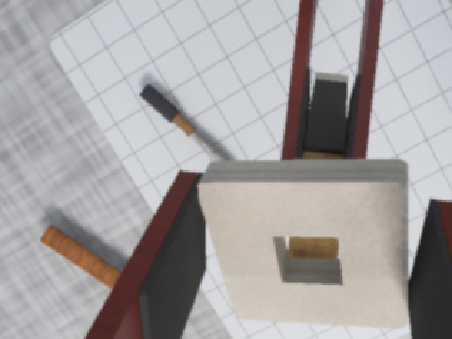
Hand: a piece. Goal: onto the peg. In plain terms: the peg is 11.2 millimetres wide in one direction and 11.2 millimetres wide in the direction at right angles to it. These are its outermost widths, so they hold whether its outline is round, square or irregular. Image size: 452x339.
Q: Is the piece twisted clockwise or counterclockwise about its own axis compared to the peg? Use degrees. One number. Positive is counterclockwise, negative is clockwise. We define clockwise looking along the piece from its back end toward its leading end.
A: +11

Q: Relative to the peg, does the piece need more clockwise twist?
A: Yes.

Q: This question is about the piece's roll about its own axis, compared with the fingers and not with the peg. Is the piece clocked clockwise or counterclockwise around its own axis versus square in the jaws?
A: counterclockwise

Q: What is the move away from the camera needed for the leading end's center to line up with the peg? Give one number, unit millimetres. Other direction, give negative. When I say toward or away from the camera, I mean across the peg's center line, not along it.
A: +11.9

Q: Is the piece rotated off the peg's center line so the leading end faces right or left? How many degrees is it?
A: right, 5 degrees

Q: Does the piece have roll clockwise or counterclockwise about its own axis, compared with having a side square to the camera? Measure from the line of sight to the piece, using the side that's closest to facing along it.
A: counterclockwise

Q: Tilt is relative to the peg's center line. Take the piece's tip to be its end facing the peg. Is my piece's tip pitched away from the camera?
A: No.

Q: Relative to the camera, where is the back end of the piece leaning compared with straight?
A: Away from the camera
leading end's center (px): (314, 236)
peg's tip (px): (311, 267)
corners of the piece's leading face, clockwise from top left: (206, 159), (408, 157), (408, 302), (244, 295)
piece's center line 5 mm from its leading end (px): (310, 253)
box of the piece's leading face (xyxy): [206, 157, 408, 302]
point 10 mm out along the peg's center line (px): (307, 297)
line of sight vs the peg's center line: 39 degrees
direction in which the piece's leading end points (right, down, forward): [0.18, -0.64, 0.74]
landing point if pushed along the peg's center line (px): (315, 223)
